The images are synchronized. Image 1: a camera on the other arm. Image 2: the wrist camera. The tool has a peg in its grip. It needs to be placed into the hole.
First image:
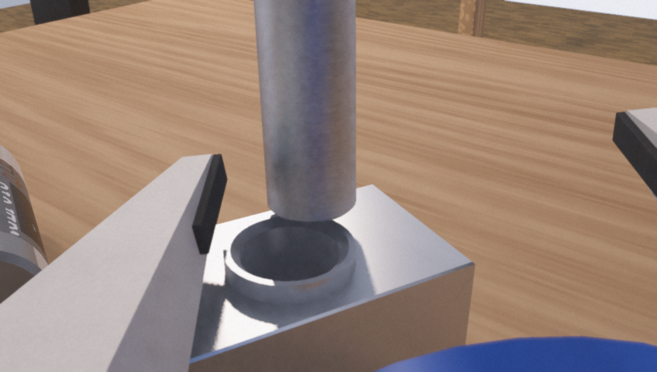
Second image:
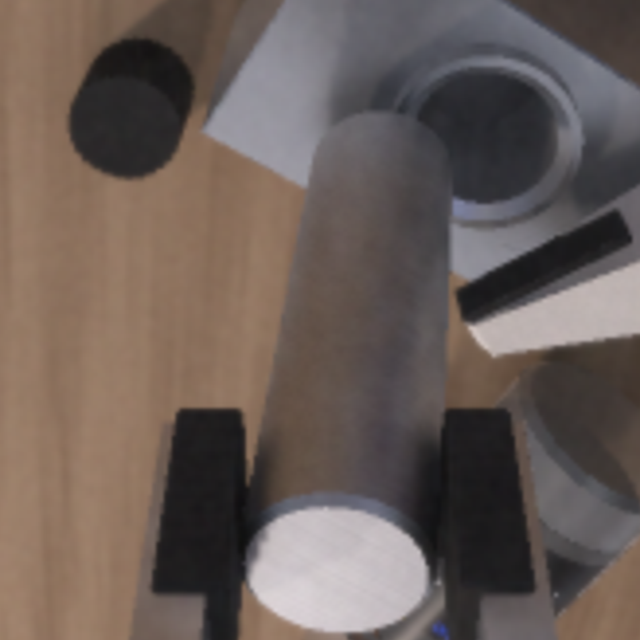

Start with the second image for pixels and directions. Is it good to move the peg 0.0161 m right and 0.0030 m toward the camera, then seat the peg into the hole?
Not yet. Swing the peg's tail end 2° right and 2° toward the camera, pivoting on its tip. Then make that move, and slide it straight in.
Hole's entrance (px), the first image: [289, 245]
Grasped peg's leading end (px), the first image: [311, 204]
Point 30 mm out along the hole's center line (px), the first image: [284, 123]
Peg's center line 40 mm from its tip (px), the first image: [306, 43]
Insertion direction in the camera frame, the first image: [0.01, 0.88, 0.47]
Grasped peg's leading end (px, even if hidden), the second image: [382, 170]
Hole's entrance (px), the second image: [485, 145]
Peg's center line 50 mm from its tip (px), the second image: [359, 374]
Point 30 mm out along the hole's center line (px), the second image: [494, 247]
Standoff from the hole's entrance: 0.0020 m
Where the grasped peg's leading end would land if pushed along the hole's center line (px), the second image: [382, 164]
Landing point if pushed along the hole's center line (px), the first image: [312, 211]
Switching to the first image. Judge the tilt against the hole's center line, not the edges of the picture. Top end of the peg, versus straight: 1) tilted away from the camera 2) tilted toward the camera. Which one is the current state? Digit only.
1
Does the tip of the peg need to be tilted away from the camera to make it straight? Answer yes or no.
yes
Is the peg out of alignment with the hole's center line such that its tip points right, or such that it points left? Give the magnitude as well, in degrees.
Right, 1°
